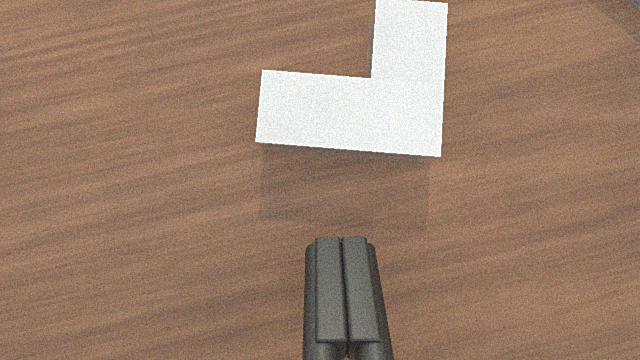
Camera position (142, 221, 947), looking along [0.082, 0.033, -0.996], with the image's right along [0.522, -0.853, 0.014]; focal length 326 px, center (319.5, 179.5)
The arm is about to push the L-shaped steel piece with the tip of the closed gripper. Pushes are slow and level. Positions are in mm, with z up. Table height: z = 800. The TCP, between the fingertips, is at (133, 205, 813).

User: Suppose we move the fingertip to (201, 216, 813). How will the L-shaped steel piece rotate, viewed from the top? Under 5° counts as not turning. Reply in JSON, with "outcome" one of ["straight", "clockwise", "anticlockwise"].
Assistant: {"outcome": "anticlockwise"}
